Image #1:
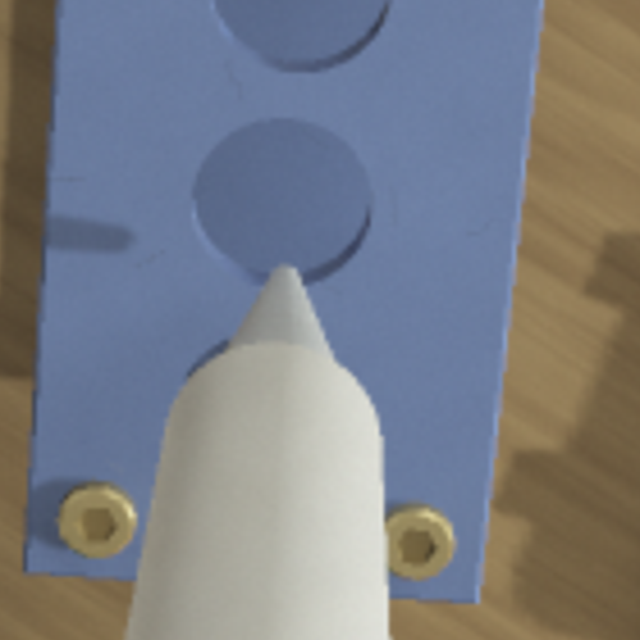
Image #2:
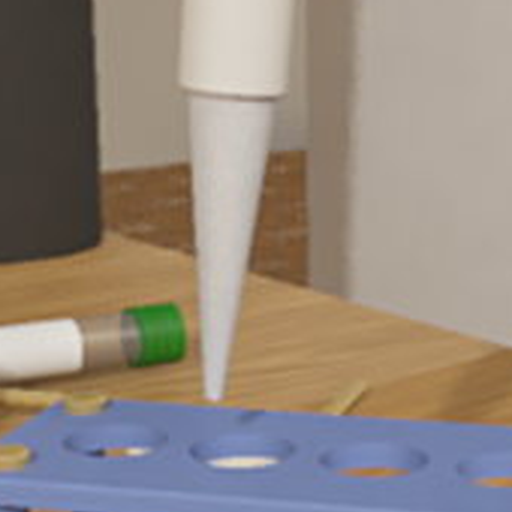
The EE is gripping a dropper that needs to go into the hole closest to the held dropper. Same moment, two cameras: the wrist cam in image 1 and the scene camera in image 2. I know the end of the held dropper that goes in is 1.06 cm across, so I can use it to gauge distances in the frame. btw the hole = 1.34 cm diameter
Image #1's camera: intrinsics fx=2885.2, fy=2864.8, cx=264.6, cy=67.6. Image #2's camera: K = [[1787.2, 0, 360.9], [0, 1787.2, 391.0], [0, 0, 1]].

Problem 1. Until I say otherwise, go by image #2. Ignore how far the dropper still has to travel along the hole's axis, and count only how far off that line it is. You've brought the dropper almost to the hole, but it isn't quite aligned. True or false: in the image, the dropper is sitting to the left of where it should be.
True
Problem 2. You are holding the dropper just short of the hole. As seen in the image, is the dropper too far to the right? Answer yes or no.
No
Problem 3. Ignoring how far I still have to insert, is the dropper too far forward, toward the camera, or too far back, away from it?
It's too far back.
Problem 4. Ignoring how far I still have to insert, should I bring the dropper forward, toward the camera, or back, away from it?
I should bring it forward.
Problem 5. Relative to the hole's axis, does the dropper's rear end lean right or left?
right
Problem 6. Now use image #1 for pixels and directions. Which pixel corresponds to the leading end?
(284, 279)
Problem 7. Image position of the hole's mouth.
(282, 204)
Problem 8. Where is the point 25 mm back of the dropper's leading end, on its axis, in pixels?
(277, 381)
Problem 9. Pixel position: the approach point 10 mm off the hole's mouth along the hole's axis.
(283, 248)
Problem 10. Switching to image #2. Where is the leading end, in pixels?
(213, 397)
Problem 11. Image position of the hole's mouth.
(243, 449)
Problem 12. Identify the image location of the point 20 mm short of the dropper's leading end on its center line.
(223, 238)
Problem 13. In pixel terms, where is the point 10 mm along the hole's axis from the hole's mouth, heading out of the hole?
(241, 371)
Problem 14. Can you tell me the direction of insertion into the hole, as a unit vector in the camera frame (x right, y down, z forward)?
[0.01, 0.96, 0.27]
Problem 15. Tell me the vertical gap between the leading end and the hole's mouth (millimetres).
7
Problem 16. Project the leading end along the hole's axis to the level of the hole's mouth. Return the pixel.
(214, 448)
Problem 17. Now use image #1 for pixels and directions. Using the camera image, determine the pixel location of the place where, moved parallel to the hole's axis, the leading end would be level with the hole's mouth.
(283, 249)
